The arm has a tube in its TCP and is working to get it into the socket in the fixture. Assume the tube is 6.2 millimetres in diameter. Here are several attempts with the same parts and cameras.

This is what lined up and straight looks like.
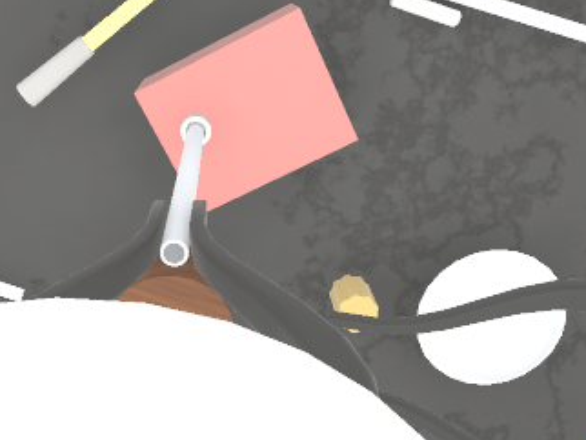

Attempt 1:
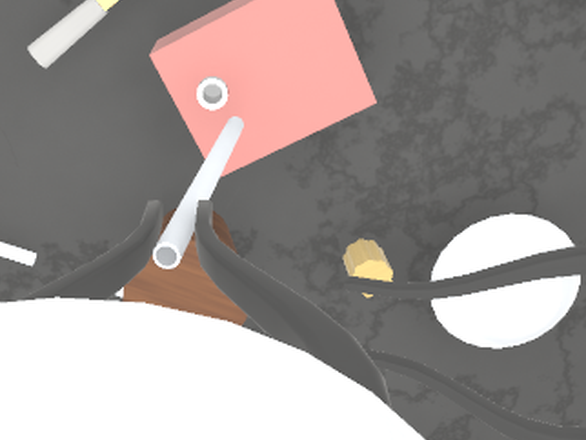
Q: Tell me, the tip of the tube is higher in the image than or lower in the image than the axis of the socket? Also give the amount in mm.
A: lower, 10.3 mm
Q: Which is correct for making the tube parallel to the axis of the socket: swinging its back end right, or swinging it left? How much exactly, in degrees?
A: right, 8°
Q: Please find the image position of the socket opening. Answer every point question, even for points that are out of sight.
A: (212,94)
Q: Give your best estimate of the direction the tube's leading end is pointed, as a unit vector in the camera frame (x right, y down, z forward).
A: [0.13, -0.39, 0.91]
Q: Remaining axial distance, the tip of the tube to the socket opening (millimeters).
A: Can't tell exactly when looking along the axis: probably 0 to 25 mm. A look from the side would settle it.

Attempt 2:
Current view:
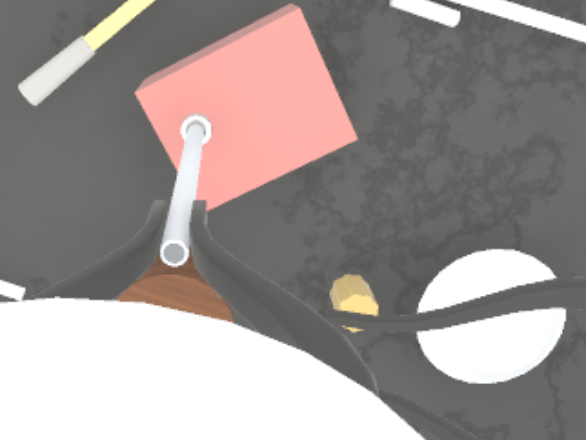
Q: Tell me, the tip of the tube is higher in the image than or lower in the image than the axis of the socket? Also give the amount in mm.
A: 0.0 mm
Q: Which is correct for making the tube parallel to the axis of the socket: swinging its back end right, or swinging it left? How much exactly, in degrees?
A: 0°
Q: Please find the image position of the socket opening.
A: (196,131)
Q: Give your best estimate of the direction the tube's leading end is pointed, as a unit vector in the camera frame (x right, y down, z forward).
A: [-0.01, -0.36, 0.93]
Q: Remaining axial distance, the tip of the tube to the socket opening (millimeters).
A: Can't tell exactly when looking along the axis: probably 0 to 25 mm. A look from the side would settle it.

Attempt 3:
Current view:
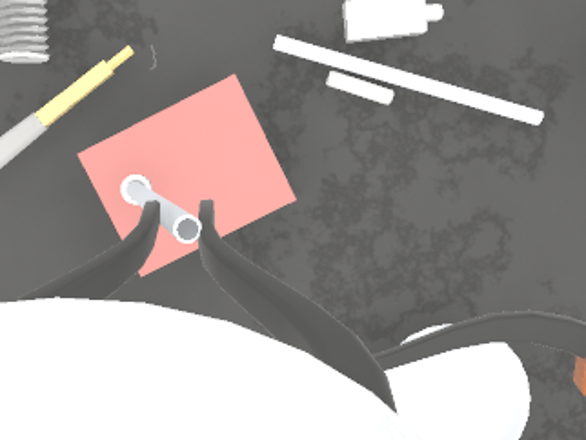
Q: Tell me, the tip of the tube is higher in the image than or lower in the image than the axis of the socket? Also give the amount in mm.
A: higher, 0.1 mm
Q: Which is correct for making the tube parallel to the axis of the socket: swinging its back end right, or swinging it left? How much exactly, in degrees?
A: left, 13°
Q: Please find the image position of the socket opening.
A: (135,189)
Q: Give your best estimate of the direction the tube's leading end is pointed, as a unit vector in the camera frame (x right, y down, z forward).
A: [-0.22, -0.14, 0.96]
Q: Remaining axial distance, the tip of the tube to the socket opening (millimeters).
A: Can't tell exactly when looking along the axis: probably 0 to 27 mm. A look from the side would settle it.

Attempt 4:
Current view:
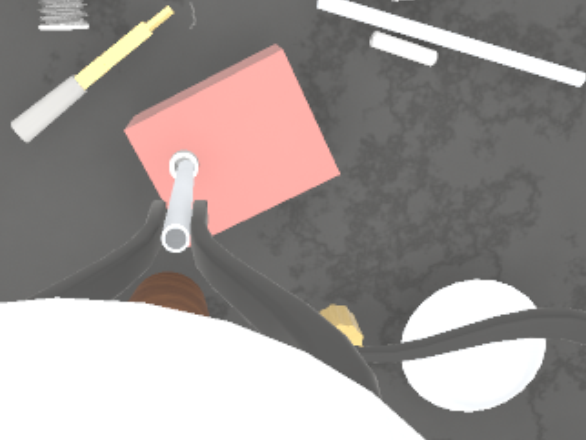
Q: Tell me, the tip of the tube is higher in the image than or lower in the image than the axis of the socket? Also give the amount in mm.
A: higher, 1.4 mm
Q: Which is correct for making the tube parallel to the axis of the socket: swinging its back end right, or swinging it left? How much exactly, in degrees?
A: left, 1°
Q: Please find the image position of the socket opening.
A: (183,167)
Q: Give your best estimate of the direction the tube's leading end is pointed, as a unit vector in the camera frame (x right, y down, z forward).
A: [-0.04, -0.22, 0.97]
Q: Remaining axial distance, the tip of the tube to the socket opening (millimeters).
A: Can't tell exactly when looking along the axis: probably 2 to 30 mm. A look from the side would settle it.
